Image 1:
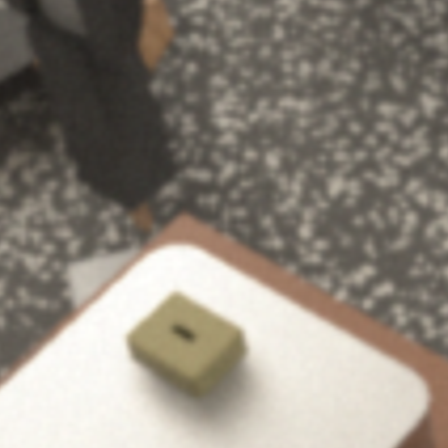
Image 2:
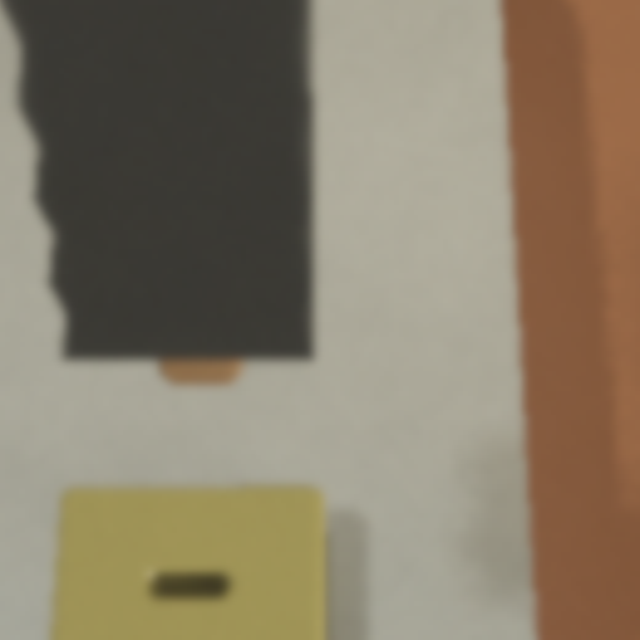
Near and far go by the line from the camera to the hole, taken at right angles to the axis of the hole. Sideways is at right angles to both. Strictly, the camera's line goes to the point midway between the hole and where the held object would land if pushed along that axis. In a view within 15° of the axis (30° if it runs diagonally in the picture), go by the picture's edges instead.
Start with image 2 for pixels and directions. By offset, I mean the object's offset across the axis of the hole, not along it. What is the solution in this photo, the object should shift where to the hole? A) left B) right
A
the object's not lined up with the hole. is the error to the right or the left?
to the right
